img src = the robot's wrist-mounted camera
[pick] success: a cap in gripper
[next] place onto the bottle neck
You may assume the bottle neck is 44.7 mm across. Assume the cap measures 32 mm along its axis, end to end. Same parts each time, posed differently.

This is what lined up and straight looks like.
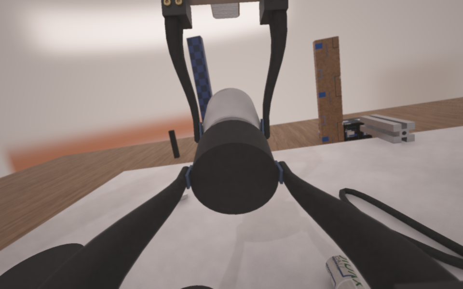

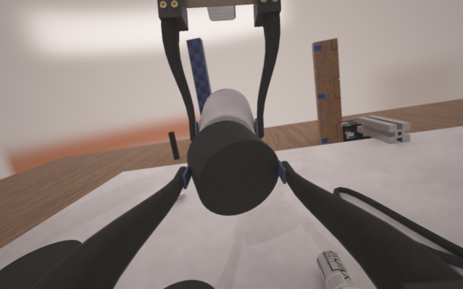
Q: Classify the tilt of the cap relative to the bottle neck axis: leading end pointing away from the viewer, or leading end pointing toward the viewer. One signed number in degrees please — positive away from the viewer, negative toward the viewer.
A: 1

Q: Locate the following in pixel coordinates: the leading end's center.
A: [223, 154]

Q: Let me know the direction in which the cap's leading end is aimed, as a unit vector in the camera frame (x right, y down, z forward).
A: [-0.35, -0.41, 0.85]

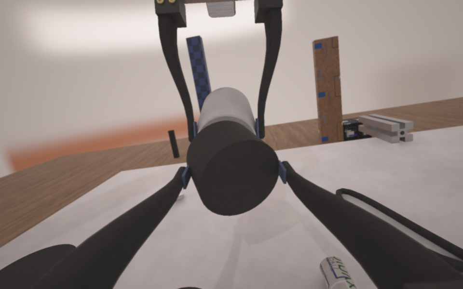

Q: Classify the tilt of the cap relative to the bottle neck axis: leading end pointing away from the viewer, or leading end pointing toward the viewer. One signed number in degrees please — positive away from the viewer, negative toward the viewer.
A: 2

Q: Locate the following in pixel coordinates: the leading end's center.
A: [222, 154]

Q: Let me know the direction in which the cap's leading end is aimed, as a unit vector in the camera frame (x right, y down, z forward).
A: [-0.37, -0.40, 0.84]

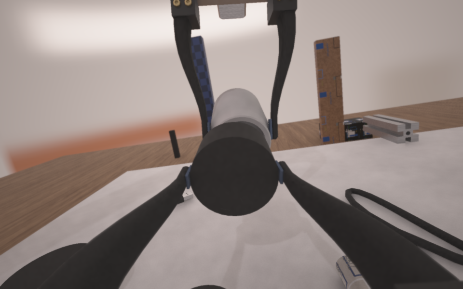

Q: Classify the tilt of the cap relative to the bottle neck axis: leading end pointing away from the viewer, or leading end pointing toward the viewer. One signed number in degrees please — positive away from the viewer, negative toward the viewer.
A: 8

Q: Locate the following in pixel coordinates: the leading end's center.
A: [234, 156]

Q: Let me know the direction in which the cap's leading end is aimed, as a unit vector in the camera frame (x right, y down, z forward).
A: [0.01, -0.33, 0.94]

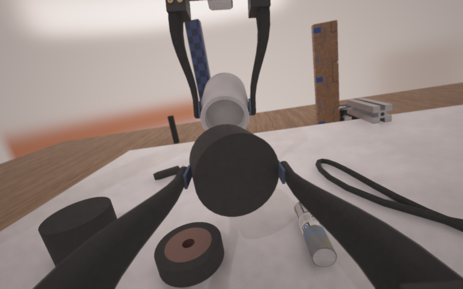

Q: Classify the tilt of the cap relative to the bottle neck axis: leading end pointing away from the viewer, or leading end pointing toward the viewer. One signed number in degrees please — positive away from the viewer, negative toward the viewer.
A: 17

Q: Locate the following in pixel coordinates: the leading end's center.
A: [225, 159]

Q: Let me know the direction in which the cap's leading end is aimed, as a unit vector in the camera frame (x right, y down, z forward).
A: [-0.26, -0.23, 0.94]

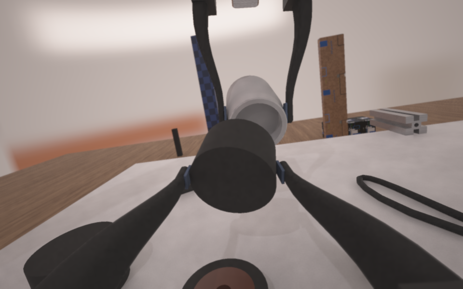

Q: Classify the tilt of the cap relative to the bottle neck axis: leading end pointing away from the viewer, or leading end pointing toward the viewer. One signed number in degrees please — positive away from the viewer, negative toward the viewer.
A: -4

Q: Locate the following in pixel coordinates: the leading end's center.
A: [238, 151]

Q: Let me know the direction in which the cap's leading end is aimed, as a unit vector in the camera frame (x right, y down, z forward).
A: [0.16, -0.54, 0.83]

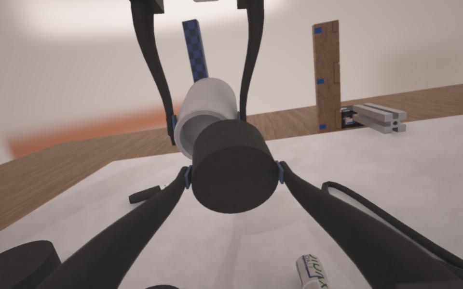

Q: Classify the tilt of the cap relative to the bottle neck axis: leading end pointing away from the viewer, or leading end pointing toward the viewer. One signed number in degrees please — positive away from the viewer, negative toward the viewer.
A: 0

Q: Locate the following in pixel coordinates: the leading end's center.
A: [229, 151]

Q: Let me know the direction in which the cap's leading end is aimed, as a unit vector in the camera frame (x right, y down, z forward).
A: [-0.12, -0.52, 0.85]

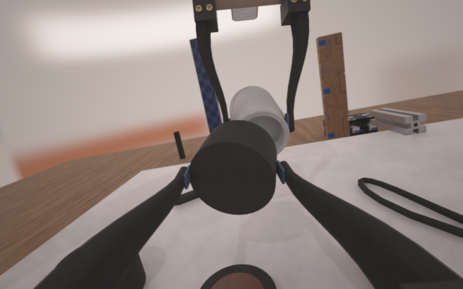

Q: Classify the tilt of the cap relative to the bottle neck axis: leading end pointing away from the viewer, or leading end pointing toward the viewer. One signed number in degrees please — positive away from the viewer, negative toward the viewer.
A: 3

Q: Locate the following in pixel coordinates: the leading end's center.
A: [240, 153]

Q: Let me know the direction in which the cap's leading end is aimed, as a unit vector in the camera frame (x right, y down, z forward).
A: [0.20, -0.45, 0.87]
